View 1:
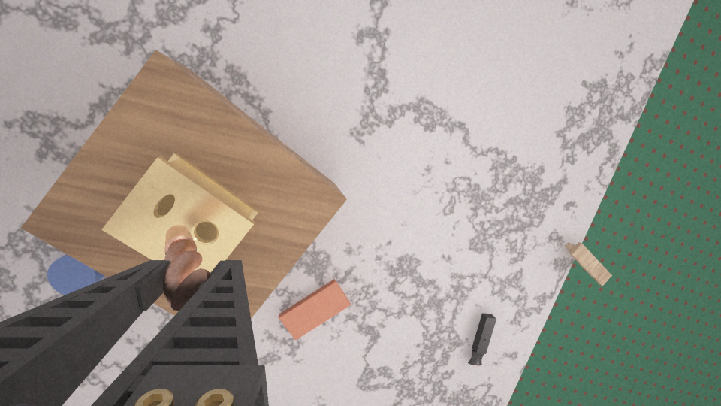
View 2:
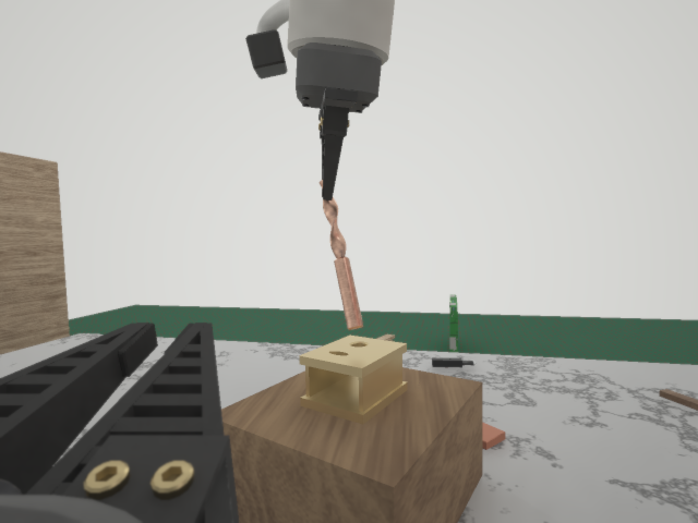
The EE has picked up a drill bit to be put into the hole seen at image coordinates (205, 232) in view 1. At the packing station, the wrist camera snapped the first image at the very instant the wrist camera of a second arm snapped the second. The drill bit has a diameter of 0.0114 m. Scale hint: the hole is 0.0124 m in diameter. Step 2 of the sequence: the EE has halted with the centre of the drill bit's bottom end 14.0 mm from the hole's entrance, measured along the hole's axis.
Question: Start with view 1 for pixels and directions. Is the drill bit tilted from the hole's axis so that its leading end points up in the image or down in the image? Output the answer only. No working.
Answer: down

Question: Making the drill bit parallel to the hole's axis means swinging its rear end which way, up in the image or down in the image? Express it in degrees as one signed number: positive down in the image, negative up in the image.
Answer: 8.8

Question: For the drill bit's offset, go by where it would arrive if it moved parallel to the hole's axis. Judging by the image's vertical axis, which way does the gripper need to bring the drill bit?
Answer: Down

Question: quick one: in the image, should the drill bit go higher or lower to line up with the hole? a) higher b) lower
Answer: b

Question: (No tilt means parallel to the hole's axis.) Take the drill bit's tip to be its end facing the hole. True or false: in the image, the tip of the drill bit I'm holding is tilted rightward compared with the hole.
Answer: False

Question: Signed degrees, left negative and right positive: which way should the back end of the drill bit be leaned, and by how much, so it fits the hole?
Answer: -17.2°

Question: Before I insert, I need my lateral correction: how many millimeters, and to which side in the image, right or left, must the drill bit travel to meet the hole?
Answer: 10.0 mm, right

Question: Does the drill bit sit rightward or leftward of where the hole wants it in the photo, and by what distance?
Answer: Leftward, 10.0 mm
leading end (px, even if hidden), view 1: [178, 235]
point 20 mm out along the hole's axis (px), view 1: [196, 244]
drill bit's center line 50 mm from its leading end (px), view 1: [181, 249]
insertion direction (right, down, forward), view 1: [-0.19, -0.21, 0.96]
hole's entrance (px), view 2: [358, 344]
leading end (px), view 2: [355, 328]
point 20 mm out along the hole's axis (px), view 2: [358, 317]
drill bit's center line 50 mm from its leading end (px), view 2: [341, 260]
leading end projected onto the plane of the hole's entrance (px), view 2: [356, 348]
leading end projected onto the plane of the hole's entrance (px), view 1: [185, 228]

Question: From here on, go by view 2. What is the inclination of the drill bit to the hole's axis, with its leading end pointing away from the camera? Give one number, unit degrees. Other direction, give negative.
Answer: -16.3

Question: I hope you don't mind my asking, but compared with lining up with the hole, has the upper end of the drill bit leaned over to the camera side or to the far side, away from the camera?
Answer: Far side
